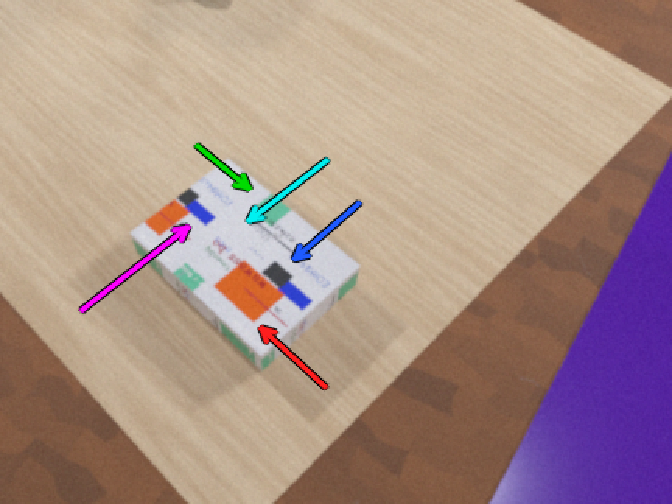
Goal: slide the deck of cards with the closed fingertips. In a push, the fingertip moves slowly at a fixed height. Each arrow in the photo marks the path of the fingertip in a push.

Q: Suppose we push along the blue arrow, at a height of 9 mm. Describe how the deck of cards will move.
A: It slides, and turns clockwise by about 25° (seen from above).
